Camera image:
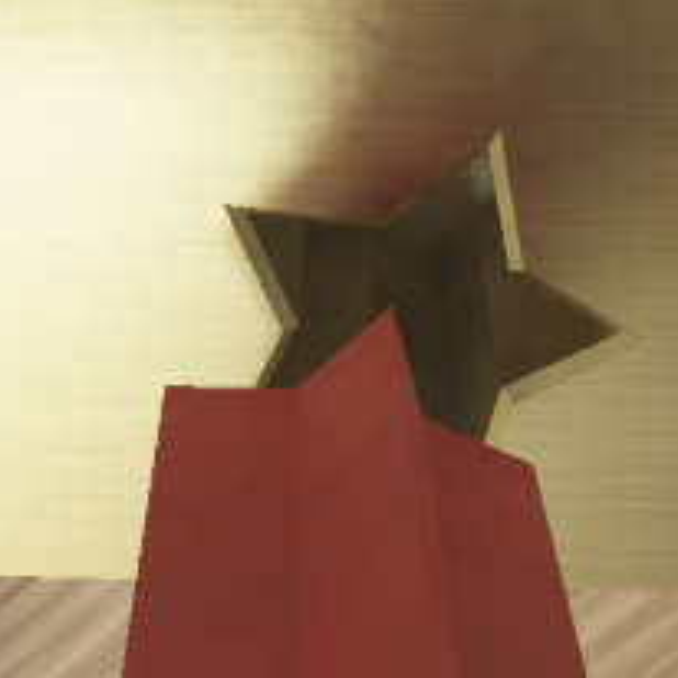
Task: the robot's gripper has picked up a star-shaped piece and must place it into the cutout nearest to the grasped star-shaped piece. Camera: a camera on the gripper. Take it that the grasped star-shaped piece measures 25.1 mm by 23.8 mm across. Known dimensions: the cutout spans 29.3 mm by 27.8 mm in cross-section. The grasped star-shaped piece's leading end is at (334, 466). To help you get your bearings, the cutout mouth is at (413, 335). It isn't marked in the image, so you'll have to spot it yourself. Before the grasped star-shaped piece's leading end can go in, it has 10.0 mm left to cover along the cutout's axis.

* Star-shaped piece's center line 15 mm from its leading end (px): (342, 648)
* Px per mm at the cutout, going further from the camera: 12.0
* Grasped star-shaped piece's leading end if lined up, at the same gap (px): (419, 423)
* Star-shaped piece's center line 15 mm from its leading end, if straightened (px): (329, 648)
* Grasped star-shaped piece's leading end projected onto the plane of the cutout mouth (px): (337, 375)

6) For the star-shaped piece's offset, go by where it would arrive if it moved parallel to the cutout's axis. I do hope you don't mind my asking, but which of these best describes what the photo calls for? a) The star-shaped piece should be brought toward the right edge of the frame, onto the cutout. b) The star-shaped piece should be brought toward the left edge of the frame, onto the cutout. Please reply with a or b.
a

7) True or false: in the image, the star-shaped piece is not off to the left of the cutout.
False

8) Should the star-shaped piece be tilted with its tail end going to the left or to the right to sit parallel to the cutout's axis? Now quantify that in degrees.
Left, 3 degrees

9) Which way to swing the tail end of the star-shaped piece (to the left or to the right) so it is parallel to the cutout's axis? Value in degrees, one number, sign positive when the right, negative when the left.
-3

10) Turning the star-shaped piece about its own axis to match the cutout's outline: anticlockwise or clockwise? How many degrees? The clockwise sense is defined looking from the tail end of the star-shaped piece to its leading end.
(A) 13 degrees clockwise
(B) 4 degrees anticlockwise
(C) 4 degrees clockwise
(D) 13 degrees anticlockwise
C

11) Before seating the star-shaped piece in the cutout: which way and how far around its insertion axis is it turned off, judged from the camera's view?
counterclockwise 4°

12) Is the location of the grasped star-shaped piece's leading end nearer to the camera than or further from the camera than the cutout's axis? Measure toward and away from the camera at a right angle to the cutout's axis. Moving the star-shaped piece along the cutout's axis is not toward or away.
Further

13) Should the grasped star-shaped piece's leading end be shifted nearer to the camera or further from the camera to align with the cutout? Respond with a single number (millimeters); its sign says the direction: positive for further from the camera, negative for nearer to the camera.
-3
